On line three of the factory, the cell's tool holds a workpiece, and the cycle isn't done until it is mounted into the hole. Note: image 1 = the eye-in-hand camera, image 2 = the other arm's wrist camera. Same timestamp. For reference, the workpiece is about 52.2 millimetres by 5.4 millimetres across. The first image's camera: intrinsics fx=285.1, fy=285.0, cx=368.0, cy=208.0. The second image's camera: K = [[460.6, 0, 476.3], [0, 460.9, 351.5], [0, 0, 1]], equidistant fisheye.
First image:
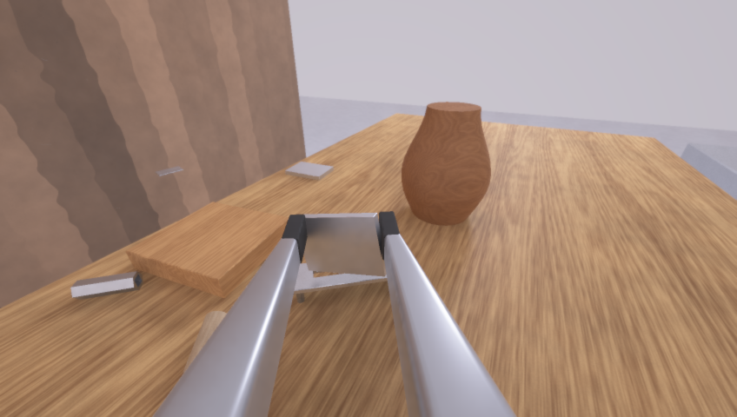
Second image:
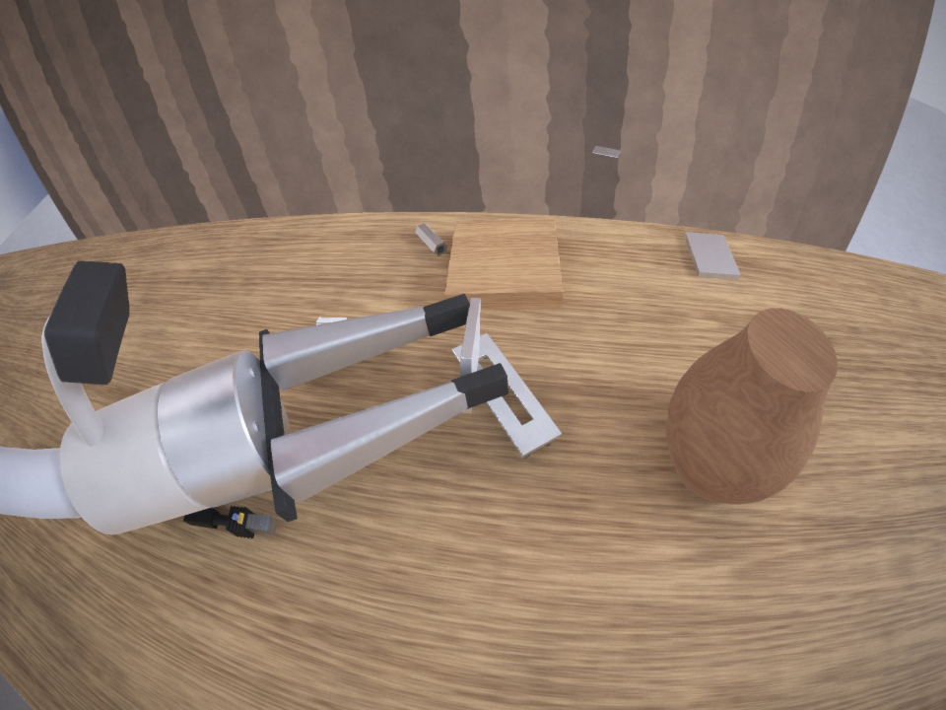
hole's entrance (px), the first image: (353, 268)
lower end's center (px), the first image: (346, 271)
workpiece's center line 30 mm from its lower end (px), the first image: (335, 226)
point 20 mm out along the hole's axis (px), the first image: (352, 244)
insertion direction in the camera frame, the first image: [0.00, 0.87, 0.49]
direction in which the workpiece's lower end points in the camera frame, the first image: [0.18, 0.92, 0.35]
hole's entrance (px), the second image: (503, 387)
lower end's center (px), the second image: (470, 379)
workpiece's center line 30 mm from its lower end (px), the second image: (471, 336)
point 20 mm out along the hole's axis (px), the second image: (501, 367)
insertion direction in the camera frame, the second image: [0.09, 0.62, 0.78]
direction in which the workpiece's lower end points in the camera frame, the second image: [-0.01, 0.78, 0.63]
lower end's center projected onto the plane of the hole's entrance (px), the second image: (473, 392)
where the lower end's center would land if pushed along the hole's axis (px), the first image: (347, 287)

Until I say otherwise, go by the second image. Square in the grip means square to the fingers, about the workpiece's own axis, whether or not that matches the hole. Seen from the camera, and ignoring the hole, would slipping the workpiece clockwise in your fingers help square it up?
No

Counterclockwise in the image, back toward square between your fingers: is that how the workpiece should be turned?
Yes

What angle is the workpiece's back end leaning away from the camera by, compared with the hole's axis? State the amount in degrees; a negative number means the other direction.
12

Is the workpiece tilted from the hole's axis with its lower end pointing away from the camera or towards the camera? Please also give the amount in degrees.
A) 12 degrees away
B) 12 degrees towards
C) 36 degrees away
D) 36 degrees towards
B

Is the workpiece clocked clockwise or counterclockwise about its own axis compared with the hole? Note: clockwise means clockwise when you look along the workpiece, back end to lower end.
clockwise

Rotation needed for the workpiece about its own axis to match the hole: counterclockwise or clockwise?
counterclockwise

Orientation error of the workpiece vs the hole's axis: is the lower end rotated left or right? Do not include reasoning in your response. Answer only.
left

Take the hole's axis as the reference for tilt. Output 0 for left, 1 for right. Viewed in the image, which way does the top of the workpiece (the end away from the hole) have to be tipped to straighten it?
0

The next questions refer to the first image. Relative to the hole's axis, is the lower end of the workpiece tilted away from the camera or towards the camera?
towards

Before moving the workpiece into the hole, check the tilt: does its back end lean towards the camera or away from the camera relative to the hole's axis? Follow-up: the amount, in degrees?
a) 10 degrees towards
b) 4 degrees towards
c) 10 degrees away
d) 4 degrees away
c
